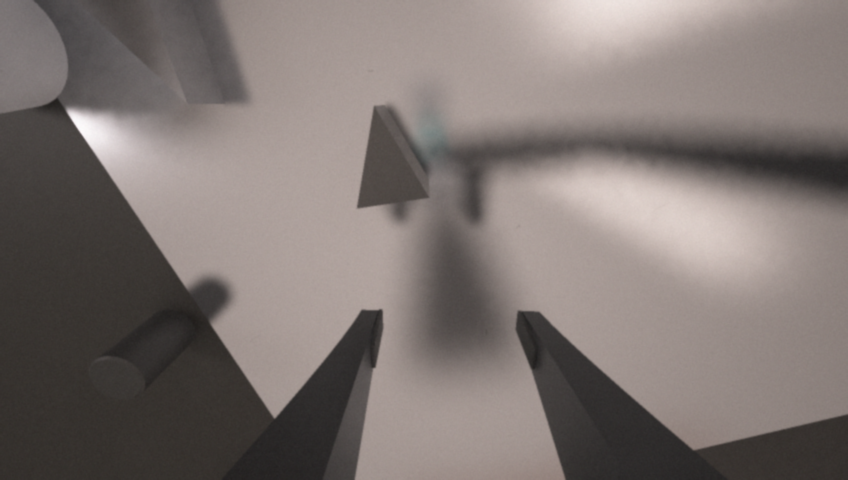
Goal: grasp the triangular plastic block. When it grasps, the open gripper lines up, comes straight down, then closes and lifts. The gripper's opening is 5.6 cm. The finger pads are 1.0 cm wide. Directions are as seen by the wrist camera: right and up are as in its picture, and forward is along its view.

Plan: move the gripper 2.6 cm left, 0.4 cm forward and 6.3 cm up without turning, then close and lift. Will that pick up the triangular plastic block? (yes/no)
no
